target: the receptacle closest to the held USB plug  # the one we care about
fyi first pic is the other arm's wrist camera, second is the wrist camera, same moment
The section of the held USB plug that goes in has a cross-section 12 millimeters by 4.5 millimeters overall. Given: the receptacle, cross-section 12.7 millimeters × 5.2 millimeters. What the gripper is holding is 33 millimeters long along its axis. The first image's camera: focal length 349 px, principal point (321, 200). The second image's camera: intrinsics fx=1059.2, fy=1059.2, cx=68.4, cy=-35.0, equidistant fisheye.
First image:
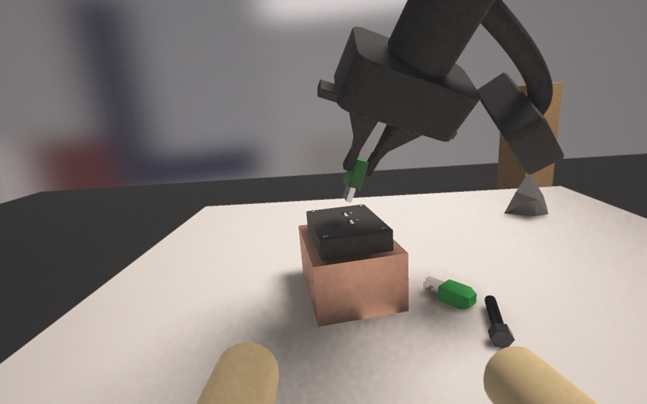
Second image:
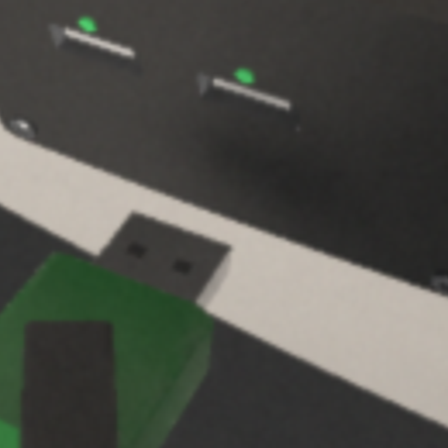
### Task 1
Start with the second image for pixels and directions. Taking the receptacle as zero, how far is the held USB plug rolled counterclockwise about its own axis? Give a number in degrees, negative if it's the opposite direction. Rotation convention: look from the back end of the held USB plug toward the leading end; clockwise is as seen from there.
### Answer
0
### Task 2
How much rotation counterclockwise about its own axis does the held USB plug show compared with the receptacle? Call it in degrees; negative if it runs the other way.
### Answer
0
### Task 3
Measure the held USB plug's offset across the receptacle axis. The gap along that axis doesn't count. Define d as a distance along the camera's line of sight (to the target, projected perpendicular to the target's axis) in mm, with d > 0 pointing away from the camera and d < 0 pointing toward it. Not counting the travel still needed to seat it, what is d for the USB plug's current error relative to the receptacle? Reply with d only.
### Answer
2
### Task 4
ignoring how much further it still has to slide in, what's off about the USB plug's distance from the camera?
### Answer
it's too far
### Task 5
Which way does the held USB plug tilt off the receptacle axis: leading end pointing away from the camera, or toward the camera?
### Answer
away
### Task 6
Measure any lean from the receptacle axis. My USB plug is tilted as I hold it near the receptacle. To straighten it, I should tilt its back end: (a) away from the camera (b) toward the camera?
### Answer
a
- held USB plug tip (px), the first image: (346, 199)
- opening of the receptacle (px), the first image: (351, 221)
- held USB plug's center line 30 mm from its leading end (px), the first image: (358, 163)
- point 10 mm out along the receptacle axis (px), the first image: (350, 209)
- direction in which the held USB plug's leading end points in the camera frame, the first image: [-0.28, 0.93, 0.23]
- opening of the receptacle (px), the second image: (248, 102)
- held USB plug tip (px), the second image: (180, 241)
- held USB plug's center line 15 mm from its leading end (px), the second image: (116, 331)
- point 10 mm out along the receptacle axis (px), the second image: (211, 170)
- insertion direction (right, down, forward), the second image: [0.49, -0.69, 0.53]
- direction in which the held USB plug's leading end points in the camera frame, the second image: [0.50, -0.42, 0.76]
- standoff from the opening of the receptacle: 18 mm
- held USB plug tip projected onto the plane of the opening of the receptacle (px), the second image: (249, 114)
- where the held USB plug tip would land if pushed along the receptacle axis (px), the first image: (348, 221)
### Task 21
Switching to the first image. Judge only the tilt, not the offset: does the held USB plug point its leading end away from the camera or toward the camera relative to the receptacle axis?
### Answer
toward
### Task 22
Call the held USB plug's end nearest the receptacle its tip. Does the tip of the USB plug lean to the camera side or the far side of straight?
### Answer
It leans to the camera side, by 3°.
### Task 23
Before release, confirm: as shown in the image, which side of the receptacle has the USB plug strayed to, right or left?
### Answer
Left
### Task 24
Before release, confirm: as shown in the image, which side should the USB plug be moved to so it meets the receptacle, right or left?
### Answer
Right
